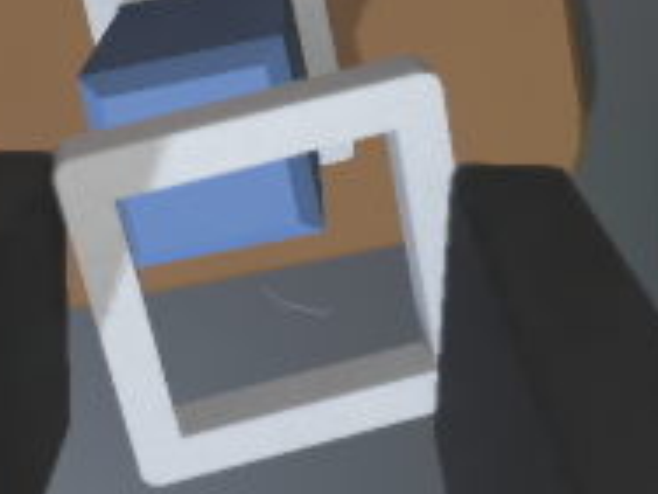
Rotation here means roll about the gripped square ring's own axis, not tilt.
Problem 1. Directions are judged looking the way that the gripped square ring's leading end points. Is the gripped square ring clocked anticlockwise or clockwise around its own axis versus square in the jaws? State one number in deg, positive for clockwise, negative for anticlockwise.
-12.7

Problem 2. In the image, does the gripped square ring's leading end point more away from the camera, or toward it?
Away
